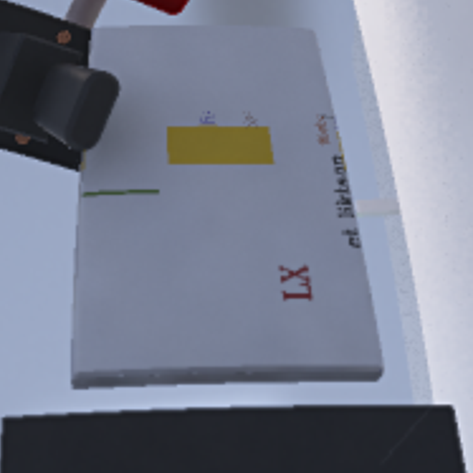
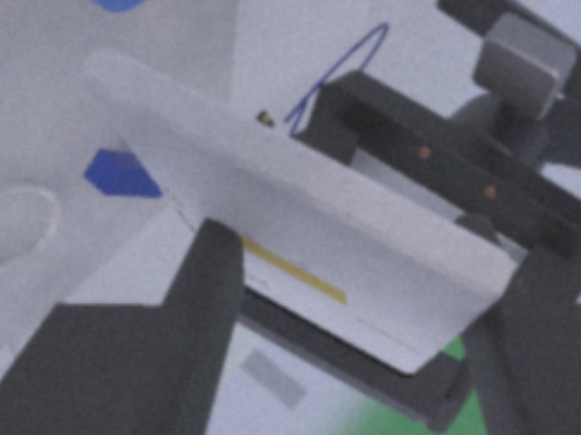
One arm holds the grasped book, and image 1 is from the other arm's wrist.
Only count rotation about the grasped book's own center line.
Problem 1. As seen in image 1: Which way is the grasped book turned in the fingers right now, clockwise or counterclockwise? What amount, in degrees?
counterclockwise, 29.3 degrees
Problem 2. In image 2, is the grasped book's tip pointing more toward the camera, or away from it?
away
